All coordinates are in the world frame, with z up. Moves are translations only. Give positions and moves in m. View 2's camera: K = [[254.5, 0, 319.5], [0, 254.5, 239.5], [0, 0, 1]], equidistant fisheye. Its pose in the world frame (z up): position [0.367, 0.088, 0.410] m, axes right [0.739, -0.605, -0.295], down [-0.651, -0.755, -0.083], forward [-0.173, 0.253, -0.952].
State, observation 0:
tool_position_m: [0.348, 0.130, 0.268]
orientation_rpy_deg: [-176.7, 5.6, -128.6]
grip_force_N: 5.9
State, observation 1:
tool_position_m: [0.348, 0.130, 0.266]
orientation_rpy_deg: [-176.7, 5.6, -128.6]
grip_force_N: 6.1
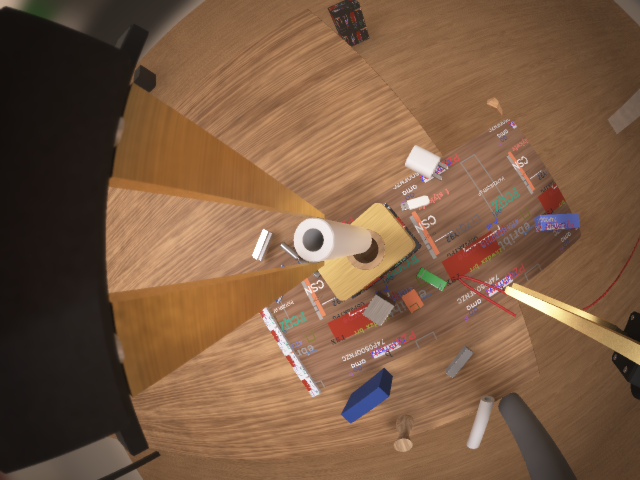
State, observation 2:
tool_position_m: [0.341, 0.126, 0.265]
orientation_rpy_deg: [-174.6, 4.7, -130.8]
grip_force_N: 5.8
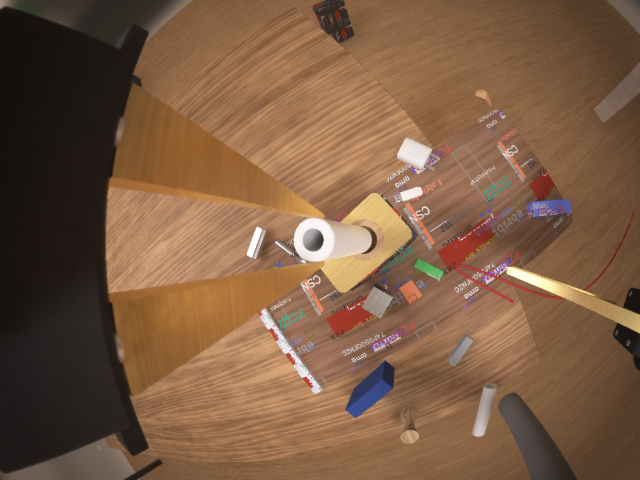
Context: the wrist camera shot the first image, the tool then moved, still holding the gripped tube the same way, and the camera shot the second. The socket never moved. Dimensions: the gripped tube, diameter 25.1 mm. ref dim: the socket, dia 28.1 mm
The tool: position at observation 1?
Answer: [0.348, 0.130, 0.266]

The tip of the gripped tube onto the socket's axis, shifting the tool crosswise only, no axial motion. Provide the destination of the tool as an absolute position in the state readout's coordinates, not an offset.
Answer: [0.341, 0.126, 0.265]

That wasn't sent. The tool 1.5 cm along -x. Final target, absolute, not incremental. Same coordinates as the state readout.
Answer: [0.326, 0.126, 0.265]
